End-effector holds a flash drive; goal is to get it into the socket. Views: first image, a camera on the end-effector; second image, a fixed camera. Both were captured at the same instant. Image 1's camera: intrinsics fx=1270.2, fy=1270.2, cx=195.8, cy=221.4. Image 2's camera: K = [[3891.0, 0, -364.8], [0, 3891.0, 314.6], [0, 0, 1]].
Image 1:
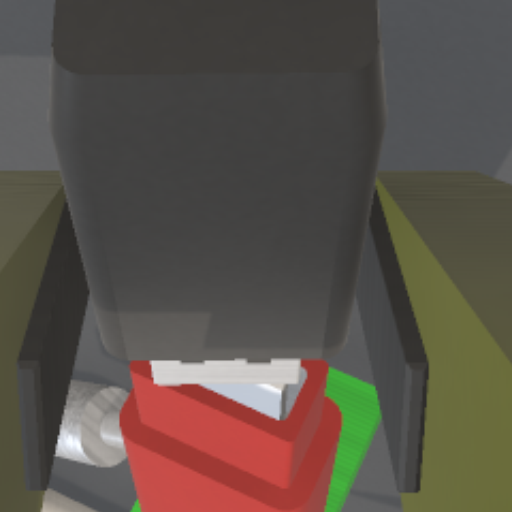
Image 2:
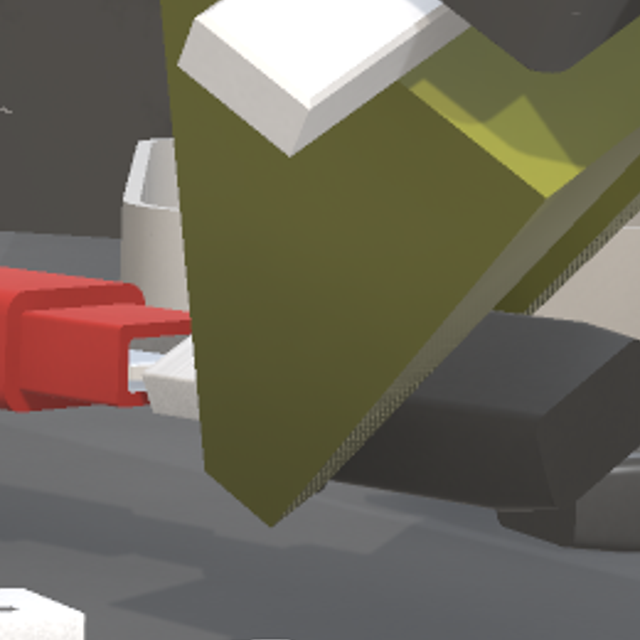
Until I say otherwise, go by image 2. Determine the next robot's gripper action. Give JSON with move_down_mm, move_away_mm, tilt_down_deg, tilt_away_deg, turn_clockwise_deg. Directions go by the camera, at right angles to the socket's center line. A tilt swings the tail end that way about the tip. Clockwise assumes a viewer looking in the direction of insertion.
{"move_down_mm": 0.1, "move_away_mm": -0.2, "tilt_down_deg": 0, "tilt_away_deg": 0, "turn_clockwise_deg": 26}

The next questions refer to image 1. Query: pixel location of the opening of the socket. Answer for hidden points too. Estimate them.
(228, 366)

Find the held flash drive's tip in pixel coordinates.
(226, 360)

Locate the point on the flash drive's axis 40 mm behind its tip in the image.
(217, 86)

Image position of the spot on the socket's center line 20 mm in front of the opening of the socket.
(226, 259)

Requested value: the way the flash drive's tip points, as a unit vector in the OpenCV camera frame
[0.03, 0.48, 0.88]

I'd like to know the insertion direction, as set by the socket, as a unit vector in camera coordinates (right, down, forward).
[0.03, 0.48, 0.88]

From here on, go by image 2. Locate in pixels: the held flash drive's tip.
(185, 362)

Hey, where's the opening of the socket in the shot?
(174, 361)

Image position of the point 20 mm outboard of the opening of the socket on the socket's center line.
(336, 385)

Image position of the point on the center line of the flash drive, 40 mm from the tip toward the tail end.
(527, 413)

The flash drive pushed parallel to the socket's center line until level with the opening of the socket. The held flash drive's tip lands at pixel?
(175, 361)

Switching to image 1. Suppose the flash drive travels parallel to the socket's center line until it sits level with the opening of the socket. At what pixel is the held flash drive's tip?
(226, 365)
